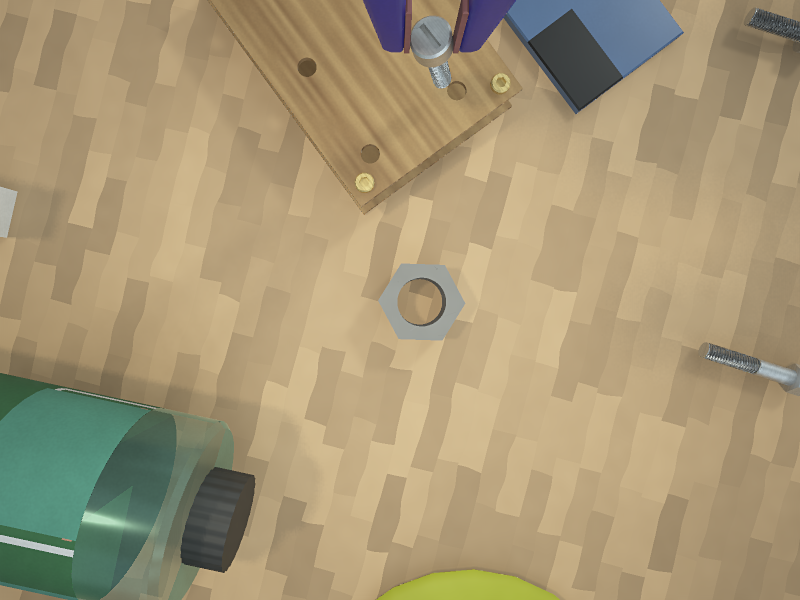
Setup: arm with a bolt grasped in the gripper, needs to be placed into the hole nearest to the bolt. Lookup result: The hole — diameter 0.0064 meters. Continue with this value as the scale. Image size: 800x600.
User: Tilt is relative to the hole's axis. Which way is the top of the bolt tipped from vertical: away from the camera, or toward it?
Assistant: toward
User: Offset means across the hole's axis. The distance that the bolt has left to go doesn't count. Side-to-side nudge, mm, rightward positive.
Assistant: 5.5 mm
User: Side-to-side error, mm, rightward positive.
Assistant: -5.5 mm
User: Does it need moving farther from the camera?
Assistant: Yes.
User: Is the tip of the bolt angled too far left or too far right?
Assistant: Too far right
